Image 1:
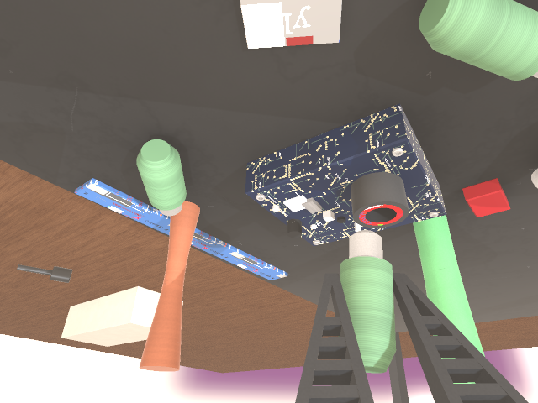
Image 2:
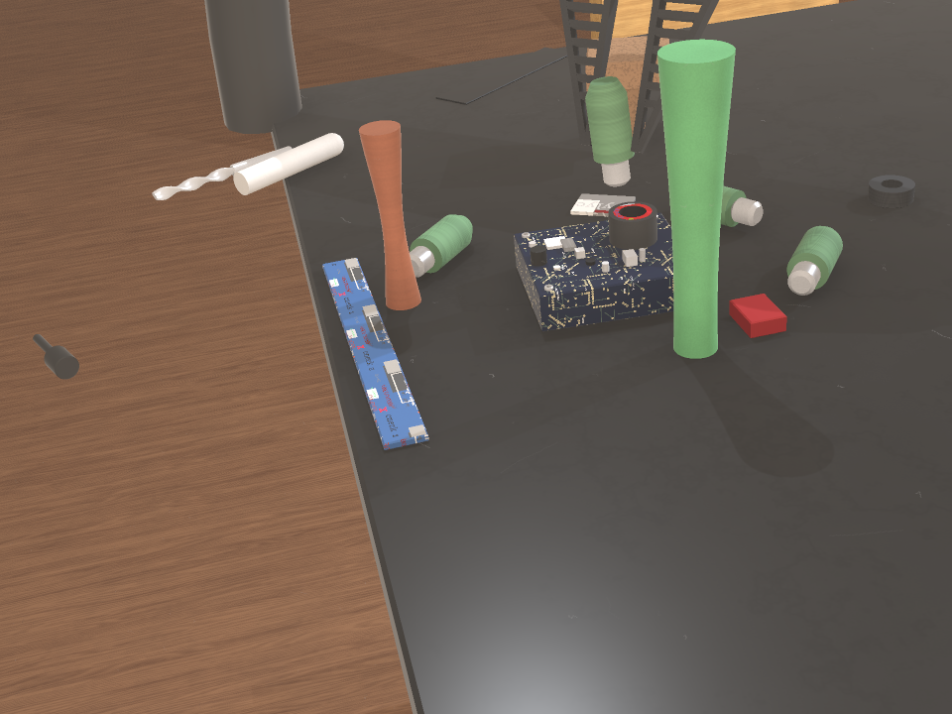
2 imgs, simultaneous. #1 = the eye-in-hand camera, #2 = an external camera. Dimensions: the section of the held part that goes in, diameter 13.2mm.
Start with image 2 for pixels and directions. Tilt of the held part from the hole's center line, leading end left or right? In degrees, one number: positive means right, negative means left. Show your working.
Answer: Leading end at (617, 183)
50 mm back along its center line: (604, 84)
If it were straight, that would be at (614, 84)
The difference has a component of 9.8 px left
At about 2.13 px/mm, that's 9.8 / 2.13 = 4.6 mm
Its back end leans asin(4.6 / 50) = 5° that way, so its leading end points right
So: 5
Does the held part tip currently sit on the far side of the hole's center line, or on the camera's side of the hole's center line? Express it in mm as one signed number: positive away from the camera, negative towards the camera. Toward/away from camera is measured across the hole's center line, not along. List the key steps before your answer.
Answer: Image 2: leading end at (617, 183), hole at (632, 211)
Image 1: leading end at (365, 235), hole at (380, 215)
Let g be the gap along the axis, d the offset away from image 2's camera, and s the offset to the right in image 2
s ≈ -6.9 mm
In image 2 it looks 14.2 mm out along the axis: 0.91 g + 0.42 d = 14.2
In image 1 it looks 7.4 mm out along the axis: 0.88 g - 0.48 d - 0.01 s = 7.4
Solving: g = 12.3 mm, d = 7.2 mm
So: 7.2
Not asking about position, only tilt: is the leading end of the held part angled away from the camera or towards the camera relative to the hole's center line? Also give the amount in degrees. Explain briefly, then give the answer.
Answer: If it were straight, the held part would be seen about 67° from end-on
It's seen about 69° from end-on
Its back end leans 69 - 67 = 2° away from the camera, so its leading end points towards the camera
So: 2 degrees towards
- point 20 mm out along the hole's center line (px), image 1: (386, 257)
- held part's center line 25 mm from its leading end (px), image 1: (366, 293)
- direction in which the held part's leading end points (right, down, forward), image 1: [0.12, -0.84, 0.52]
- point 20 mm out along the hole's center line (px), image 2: (631, 173)
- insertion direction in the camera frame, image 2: [0.09, 0.85, 0.51]
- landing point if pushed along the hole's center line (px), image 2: (618, 205)
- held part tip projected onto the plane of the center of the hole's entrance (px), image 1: (362, 209)
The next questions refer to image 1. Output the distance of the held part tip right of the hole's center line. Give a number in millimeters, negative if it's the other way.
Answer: -7.3
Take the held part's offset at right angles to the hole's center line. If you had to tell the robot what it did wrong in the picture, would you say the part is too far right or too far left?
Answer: I'd say it's too far left.
